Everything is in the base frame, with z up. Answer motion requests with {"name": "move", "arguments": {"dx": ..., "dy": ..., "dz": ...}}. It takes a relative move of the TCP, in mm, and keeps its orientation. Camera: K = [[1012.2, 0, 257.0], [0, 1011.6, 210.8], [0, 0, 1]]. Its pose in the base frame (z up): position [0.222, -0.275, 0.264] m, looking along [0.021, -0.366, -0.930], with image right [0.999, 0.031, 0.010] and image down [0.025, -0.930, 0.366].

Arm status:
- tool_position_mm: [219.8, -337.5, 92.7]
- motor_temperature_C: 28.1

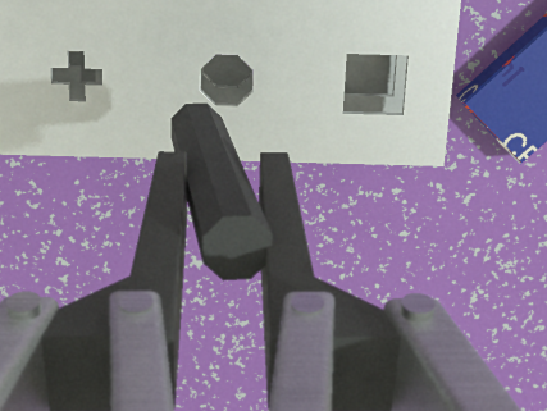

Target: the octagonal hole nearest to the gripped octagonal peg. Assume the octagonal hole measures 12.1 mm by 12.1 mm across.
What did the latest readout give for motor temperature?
28.1 C

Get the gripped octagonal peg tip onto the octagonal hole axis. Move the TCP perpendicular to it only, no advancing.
{"name": "move", "arguments": {"dx": 5.6, "dy": 2.9, "dz": 0.0}}
